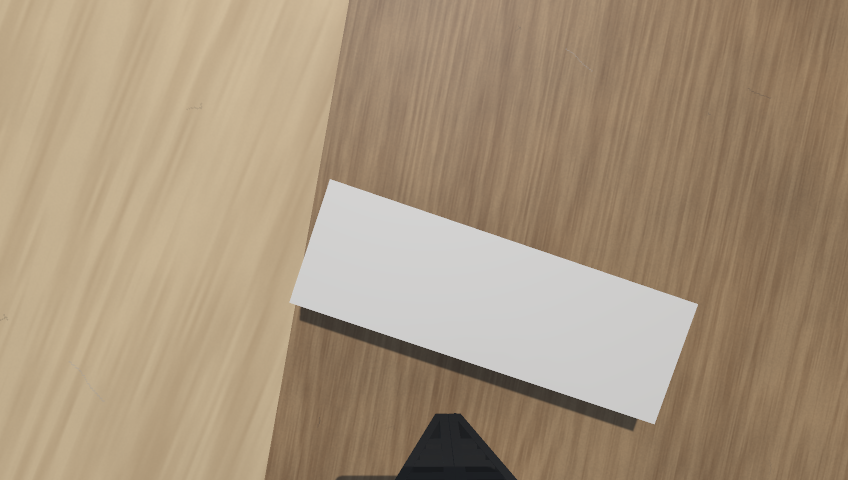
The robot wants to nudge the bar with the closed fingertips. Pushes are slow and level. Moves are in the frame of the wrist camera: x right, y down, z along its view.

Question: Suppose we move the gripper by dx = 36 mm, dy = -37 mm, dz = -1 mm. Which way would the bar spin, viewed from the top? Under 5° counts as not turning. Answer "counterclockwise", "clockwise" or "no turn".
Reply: counterclockwise

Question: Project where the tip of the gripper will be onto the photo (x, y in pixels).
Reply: (552, 319)
